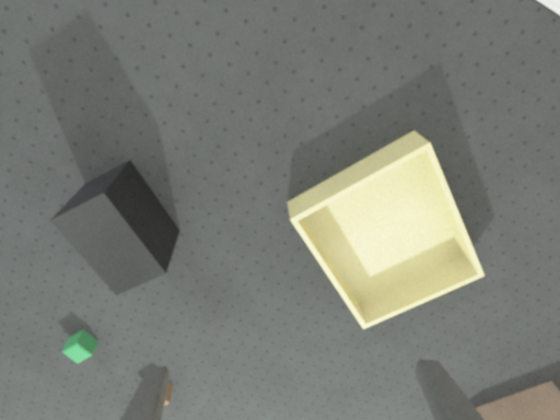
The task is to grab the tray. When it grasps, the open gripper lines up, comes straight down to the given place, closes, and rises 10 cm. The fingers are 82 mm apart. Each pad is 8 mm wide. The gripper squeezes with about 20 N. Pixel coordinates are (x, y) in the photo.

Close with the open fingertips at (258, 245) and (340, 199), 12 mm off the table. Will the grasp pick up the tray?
Yes
